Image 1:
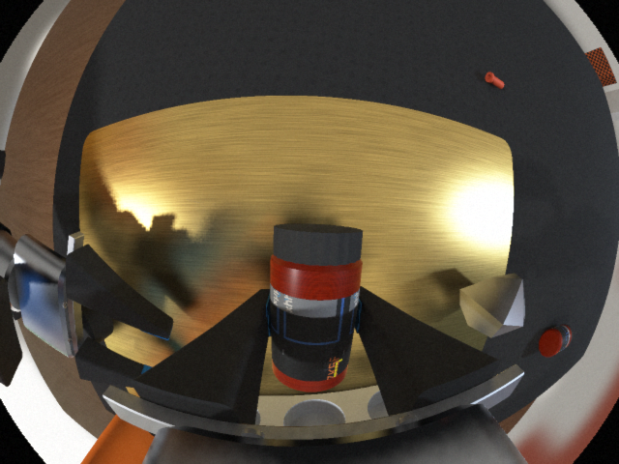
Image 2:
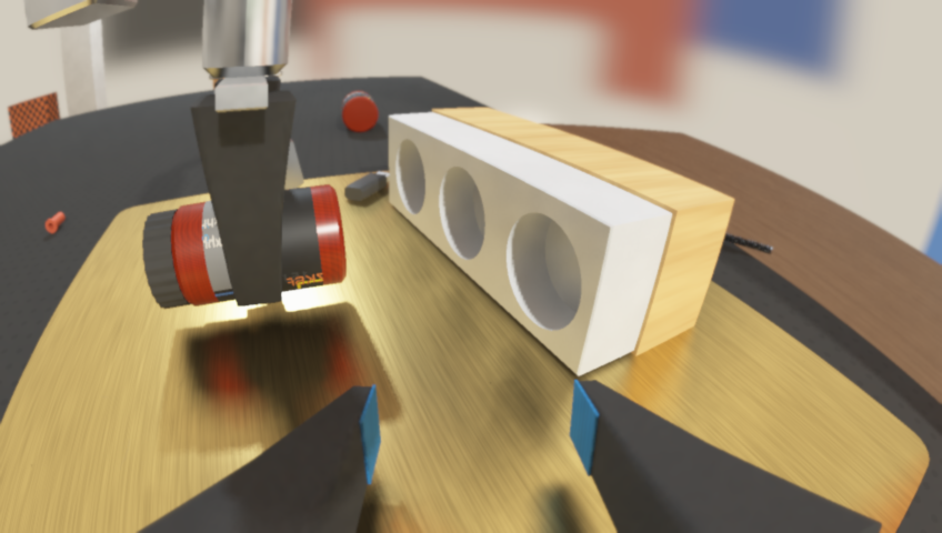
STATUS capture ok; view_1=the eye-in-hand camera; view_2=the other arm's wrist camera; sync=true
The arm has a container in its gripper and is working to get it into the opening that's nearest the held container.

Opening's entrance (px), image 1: [314, 420]
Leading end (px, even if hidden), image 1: [309, 368]
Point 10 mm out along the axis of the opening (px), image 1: [313, 413]
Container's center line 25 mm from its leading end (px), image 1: [312, 332]
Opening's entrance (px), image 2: [460, 213]
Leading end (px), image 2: [339, 233]
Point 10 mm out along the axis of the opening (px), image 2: [440, 216]
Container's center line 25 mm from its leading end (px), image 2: [279, 241]
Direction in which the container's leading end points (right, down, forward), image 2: [0.92, -0.15, 0.36]
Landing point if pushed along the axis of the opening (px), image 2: [459, 212]
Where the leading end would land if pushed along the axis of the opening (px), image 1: [315, 421]
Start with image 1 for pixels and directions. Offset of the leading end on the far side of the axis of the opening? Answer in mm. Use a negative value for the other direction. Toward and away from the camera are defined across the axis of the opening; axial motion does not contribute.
-0.4
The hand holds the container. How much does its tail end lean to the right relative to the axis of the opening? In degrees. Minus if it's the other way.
6.9
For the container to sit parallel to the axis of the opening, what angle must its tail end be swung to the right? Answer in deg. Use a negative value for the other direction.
-6.9
